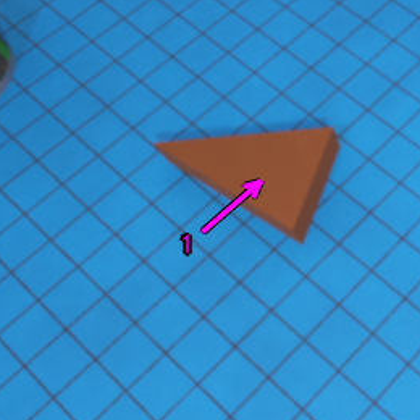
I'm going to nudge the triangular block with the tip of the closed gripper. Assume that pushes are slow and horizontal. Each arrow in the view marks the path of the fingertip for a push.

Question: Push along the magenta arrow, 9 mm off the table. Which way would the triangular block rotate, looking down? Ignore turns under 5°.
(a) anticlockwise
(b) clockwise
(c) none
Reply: c
